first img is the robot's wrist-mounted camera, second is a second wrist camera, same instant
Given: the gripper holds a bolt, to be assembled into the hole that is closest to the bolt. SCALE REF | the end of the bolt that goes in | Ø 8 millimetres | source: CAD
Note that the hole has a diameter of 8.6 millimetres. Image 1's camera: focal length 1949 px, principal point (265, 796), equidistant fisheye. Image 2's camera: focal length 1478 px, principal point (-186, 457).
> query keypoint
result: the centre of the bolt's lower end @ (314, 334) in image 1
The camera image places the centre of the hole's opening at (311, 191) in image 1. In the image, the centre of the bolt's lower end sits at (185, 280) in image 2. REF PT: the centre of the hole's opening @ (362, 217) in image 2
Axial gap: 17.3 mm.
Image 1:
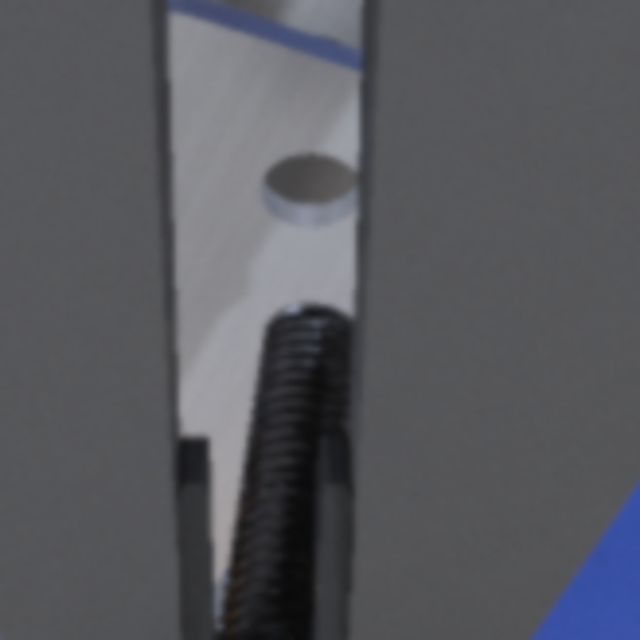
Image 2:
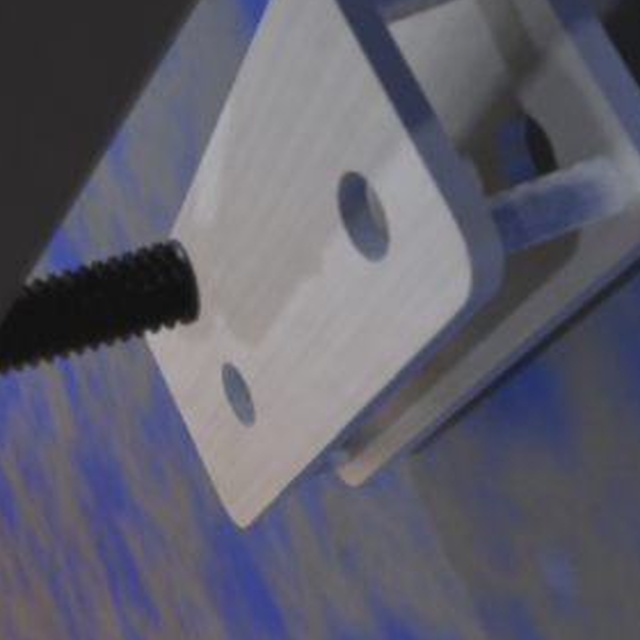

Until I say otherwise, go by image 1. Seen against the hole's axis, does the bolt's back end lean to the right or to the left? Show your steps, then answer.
Tip at (314, 334)
20 mm back along its center line: (287, 538)
If it were straight, that would be at (313, 538)
The difference has a component of 26.4 px to the left
At about 14.08 px/mm, that's 26.4 / 14.08 = 1.9 mm
Its back end leans asin(1.9 / 20) = 5° that way, so its tip points to the right
So: left
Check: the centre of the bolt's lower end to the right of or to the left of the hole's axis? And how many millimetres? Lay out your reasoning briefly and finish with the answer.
Tip at (314, 334), hole at (311, 191)
Gap along the axis ≈ 17.3 mm
Pushed straight in, it lands at (314, 186)
Its miss has a component of 3.7 px to the right
Scale that way ≈ 12.06 px/mm
Offset = 3.7 / 12.06 = 0.3 mm
So: right, 0.3 mm
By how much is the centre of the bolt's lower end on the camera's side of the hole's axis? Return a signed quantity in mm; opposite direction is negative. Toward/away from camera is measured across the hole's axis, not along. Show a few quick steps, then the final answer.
Image 1: tip at (314, 334), hole at (311, 191)
Image 2: tip at (185, 280), hole at (362, 217)
Let g be the gap along the axis, d the offset away from image 1's camera, and s the offset to the right in image 1
s ≈ 0.3 mm
In image 1 it looks 11.2 mm out along the axis: 0.67 g + 0.74 d = 11.2
In image 2 it looks 15.4 mm out along the axis: 0.91 g + 0.32 d - 0.27 s = 15.4
Solving: g = 17.2 mm, d = -0.4 mm
So: 0.4
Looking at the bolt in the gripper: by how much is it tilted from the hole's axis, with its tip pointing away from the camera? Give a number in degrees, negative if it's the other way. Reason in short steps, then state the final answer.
If it were straight, the bolt would be seen about 46° from end-on
It's seen about 47° from end-on
Its back end leans 47 - 46 = 1° further from the camera, so its tip points nearer to the camera
So: -1
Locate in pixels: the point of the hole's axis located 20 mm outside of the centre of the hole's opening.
(310, 365)
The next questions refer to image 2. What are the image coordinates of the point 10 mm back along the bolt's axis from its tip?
(76, 311)
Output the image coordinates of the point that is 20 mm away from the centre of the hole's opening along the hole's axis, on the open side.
(155, 292)
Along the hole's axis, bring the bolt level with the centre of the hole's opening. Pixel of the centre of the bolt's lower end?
(365, 214)
